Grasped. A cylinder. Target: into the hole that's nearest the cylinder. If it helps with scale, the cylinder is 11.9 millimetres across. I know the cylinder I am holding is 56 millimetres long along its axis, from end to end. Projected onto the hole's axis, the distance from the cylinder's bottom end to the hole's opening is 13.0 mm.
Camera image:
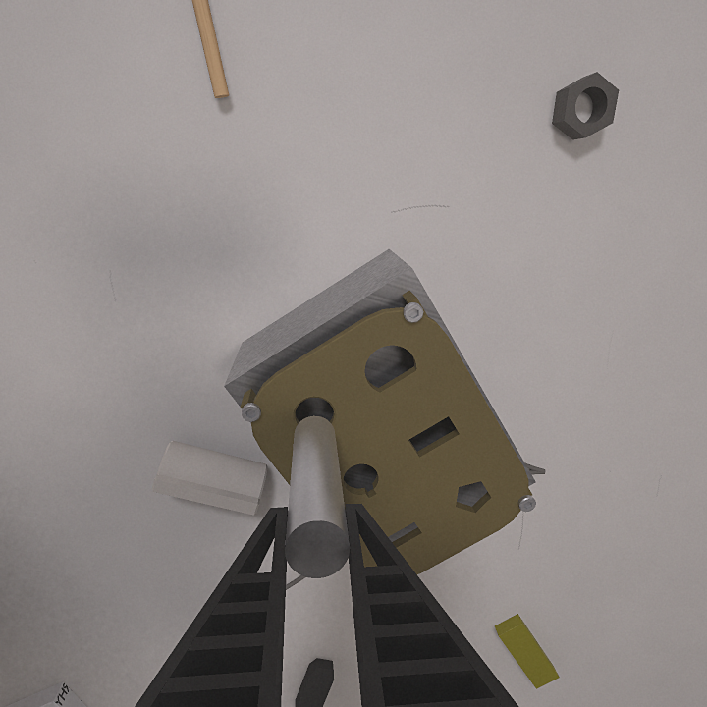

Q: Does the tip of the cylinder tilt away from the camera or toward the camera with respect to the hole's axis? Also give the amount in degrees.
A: 6° away
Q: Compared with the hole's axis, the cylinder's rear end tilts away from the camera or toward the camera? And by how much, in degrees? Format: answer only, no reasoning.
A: 6° toward
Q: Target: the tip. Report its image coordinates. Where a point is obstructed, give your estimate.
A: (314, 435)
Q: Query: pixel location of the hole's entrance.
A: (314, 416)
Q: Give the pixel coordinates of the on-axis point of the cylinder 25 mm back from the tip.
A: (315, 474)
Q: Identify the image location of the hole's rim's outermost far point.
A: (315, 433)
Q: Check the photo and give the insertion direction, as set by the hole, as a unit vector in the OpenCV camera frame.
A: [-0.08, -0.32, 0.94]
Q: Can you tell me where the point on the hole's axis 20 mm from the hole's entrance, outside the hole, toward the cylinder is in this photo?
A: (315, 447)
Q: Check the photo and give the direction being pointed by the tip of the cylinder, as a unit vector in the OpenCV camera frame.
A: [-0.08, -0.22, 0.97]
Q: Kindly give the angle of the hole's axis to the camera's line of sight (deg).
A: 26
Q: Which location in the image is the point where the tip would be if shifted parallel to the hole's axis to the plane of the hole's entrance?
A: (314, 415)
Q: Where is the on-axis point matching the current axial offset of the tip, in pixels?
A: (315, 435)
